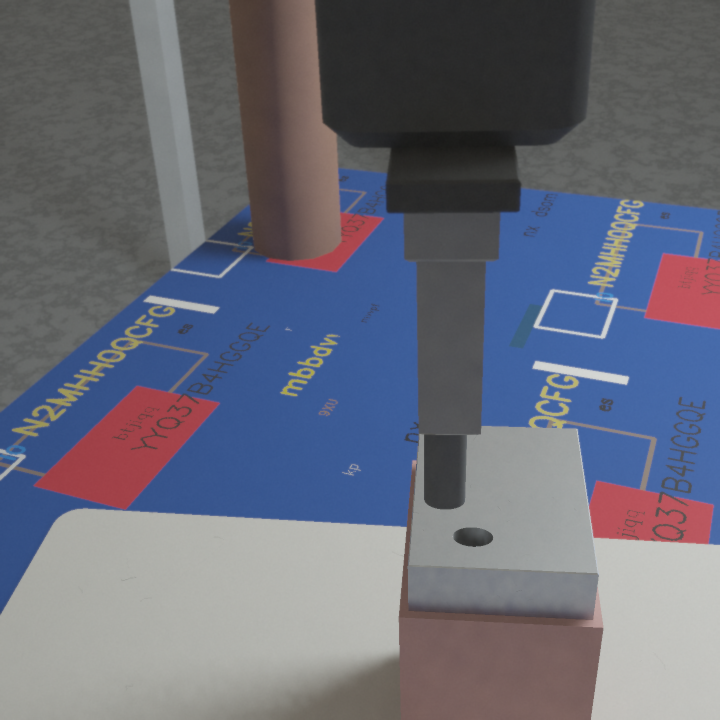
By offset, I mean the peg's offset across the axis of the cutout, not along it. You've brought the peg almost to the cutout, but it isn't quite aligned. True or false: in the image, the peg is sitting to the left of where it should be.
True
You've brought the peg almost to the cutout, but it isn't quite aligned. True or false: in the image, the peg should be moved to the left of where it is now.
False
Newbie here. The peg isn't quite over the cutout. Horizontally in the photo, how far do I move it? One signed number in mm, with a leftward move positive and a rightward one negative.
-8.3 mm
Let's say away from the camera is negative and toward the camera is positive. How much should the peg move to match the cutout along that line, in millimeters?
-7.5 mm
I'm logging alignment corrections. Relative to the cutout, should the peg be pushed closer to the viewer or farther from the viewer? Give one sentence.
It should be pushed farther from the viewer.
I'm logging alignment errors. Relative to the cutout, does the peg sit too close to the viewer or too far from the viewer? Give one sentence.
It sits too close to the viewer.
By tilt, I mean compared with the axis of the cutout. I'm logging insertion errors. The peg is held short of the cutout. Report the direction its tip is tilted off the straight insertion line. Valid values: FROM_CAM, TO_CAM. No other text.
FROM_CAM
